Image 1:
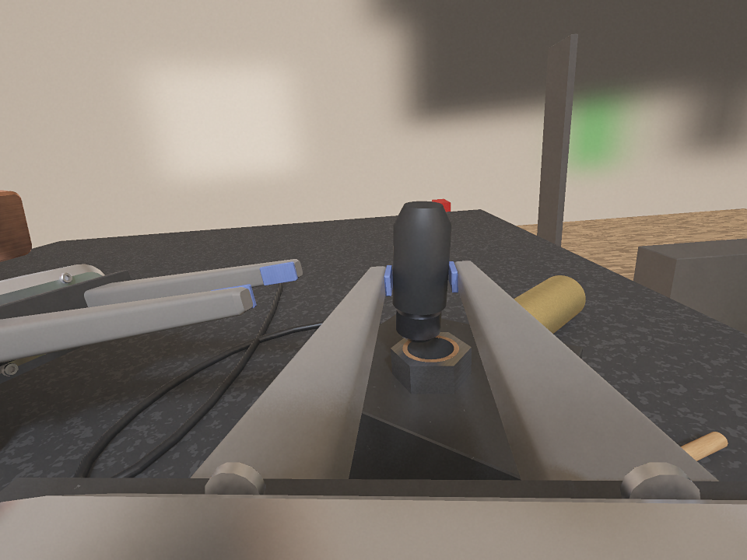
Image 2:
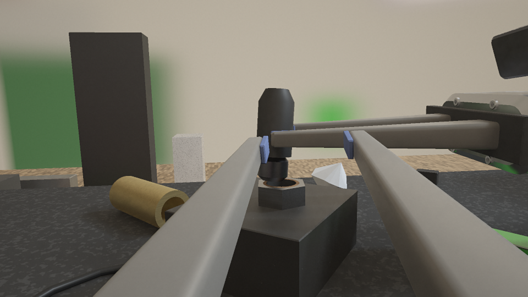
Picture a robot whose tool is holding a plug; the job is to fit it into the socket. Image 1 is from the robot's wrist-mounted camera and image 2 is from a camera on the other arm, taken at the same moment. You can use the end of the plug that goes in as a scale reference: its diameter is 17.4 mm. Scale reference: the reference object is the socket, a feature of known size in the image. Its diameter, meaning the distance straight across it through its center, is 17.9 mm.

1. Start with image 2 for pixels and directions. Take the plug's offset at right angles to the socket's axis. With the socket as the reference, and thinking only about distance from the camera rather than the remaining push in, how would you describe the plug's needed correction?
Further from the camera
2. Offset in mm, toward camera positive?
5 mm
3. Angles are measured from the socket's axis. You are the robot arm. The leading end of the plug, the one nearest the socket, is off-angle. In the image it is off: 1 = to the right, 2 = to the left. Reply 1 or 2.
2
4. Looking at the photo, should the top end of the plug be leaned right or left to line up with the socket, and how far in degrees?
Left, 4°
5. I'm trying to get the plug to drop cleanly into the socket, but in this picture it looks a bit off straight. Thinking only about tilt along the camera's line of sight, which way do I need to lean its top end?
Toward the camera
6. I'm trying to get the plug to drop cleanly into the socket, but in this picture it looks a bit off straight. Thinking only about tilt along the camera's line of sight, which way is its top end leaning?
Away from the camera
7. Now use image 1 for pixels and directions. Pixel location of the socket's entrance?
(430, 347)
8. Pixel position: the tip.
(417, 334)
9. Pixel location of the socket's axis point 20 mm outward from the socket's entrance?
(428, 299)
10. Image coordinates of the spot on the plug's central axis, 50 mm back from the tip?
(423, 208)
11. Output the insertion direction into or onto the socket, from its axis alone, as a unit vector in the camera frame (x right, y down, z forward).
[0.07, 0.95, 0.31]
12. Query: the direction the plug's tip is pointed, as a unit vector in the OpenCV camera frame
[0.01, 0.93, 0.38]
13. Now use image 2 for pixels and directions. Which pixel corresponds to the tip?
(272, 179)
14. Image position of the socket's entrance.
(281, 182)
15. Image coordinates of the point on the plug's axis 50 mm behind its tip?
(277, 91)
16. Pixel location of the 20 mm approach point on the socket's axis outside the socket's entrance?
(280, 149)
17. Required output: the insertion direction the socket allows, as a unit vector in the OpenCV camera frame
[0.02, 0.99, 0.16]
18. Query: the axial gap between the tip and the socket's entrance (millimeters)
3 mm
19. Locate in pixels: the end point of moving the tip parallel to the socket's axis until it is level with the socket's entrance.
(272, 185)
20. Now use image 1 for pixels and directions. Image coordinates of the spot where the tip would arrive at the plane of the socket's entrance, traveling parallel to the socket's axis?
(418, 341)
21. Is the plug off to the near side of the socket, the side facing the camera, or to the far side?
far
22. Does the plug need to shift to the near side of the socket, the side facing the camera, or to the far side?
near
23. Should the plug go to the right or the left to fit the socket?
It should go to the right.
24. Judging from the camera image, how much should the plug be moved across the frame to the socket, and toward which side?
5 mm toward the right
